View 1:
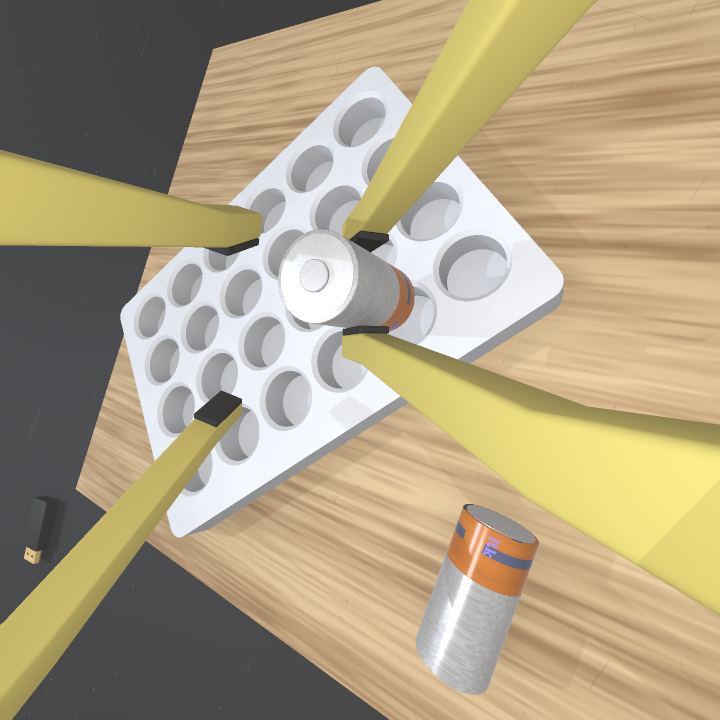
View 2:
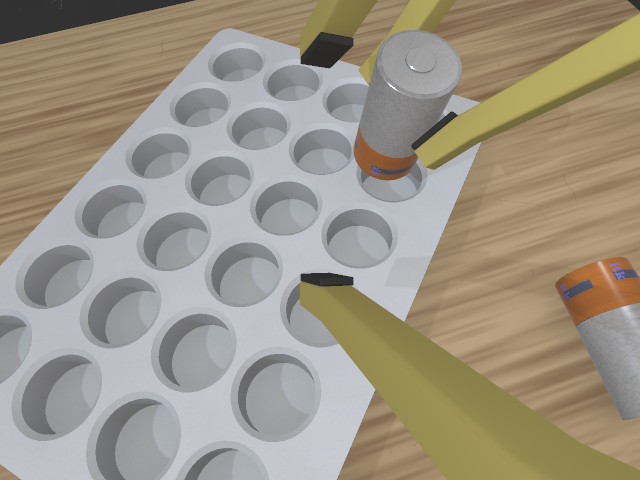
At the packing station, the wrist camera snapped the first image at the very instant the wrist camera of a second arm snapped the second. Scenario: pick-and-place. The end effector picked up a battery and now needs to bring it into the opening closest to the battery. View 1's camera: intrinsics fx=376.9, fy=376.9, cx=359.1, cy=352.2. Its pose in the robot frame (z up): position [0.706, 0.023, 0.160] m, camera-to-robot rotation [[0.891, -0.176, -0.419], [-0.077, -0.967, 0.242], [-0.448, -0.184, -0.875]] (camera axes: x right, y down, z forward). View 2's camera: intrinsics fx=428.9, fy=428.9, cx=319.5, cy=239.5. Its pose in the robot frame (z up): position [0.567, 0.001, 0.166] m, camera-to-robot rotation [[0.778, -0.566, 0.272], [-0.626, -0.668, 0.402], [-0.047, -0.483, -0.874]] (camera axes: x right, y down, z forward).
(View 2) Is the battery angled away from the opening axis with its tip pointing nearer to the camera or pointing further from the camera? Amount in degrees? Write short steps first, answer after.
Tip at (384, 152)
50 mm back along its center line: (419, 62)
If it were straight, that would be at (398, 44)
The difference has a component of 13.6 px nearer to the camera
At about 2.21 px/mm, that's 13.6 / 2.21 = 6.2 mm
Its tail end leans asin(6.2 / 50) = 7° that way, so its tip points further from the camera
Answer: 7 deg further
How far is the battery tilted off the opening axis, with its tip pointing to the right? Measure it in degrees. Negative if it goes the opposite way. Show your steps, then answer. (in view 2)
Tip at (384, 152)
50 mm back along its center line: (419, 62)
If it were straight, that would be at (398, 44)
The difference has a component of 23.3 px to the right
At about 3.36 px/mm, that's 23.3 / 3.36 = 6.9 mm
Its tail end leans asin(6.9 / 50) = 8° that way, so its tip points to the left
Answer: -8
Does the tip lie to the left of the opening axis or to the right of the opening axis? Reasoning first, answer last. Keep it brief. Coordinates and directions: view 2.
Tip at (384, 152), opening at (391, 172)
Gap along the axis ≈ 12.6 mm
Pushed straight in, it lands at (382, 171)
Its miss has a component of 9.5 px to the left
Scale that way ≈ 2.34 px/mm
Offset = 9.5 / 2.34 = 4.1 mm
Answer: Left
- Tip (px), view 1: (383, 299)
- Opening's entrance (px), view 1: (401, 314)
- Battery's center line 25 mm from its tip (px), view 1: (355, 290)
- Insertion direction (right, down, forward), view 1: [0.45, 0.18, 0.88]
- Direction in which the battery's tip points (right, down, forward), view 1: [0.43, 0.00, 0.90]
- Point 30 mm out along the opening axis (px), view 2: (399, 122)
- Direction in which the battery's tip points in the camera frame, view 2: [-0.07, 0.35, 0.94]
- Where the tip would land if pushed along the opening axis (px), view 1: (394, 308)
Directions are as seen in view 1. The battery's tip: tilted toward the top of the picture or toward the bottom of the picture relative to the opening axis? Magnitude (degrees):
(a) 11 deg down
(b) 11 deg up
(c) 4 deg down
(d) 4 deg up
b
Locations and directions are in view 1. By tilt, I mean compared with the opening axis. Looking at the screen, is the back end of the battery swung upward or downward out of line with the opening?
downward
